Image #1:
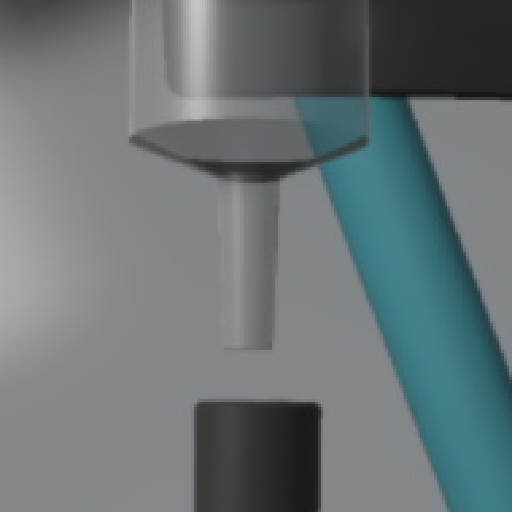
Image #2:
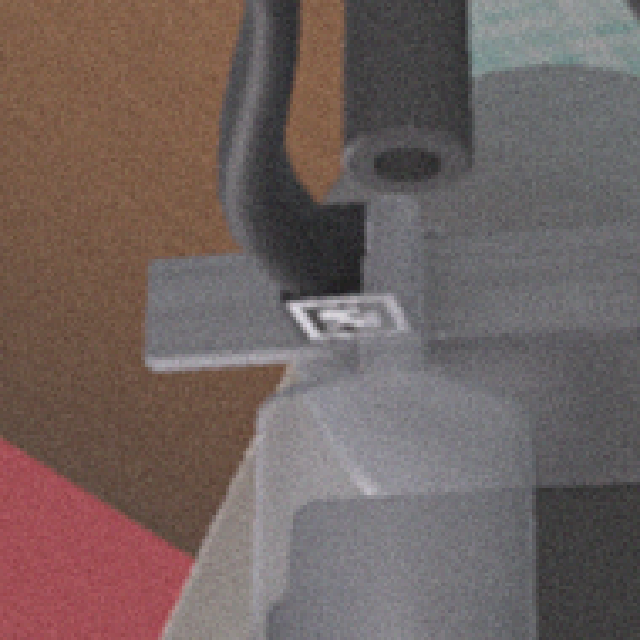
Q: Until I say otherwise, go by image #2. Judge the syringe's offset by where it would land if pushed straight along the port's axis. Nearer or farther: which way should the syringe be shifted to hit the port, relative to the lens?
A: Farther
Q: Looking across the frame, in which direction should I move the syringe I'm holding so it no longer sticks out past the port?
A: To the right.
